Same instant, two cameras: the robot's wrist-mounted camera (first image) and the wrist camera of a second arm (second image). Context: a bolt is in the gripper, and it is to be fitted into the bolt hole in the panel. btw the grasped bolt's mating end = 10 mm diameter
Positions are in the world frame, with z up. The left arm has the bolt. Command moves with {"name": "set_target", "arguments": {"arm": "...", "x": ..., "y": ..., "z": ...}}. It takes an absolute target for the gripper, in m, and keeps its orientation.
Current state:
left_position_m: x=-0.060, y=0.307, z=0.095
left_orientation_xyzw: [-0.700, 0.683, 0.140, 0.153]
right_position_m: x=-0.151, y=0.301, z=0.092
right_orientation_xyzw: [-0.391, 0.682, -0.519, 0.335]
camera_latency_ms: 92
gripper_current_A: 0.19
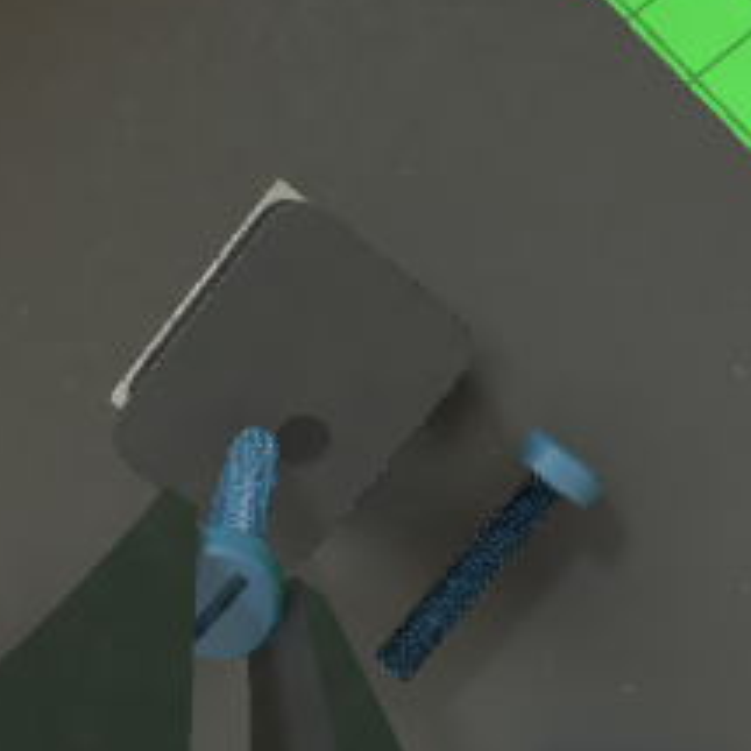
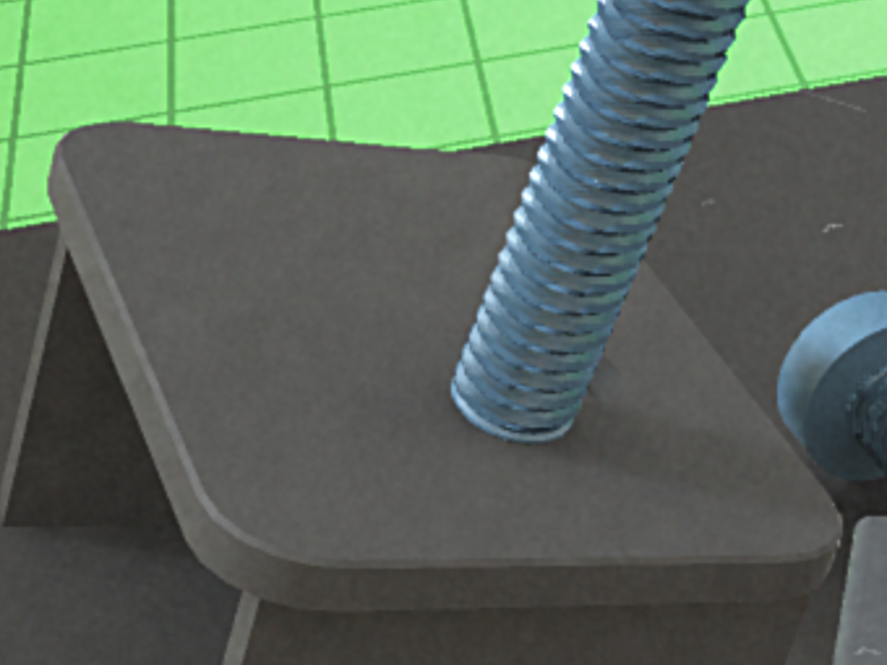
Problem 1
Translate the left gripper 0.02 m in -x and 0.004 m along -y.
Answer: {"name": "set_target", "arguments": {"arm": "left", "x": -0.080, "y": 0.303, "z": 0.095}}
